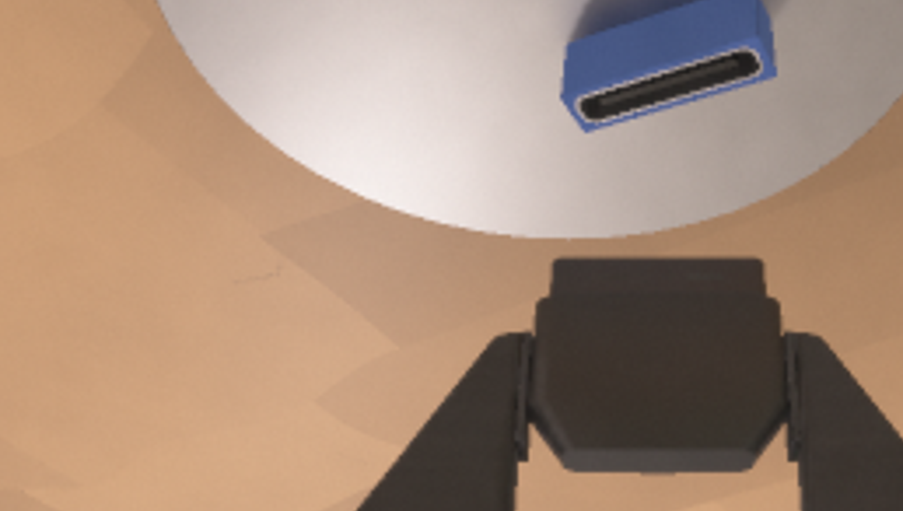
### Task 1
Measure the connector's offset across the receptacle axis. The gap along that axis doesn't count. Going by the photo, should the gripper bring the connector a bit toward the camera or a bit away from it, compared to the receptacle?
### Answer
A bit toward the camera, 1.2 mm.
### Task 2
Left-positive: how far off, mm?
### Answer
1.0 mm
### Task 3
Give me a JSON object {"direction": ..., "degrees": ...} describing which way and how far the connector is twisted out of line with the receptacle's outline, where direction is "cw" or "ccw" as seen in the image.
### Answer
{"direction": "cw", "degrees": 23}
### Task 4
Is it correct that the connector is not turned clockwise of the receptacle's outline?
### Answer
No
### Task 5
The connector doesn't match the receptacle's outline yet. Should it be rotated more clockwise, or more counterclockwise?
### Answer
It should be rotated more counterclockwise.
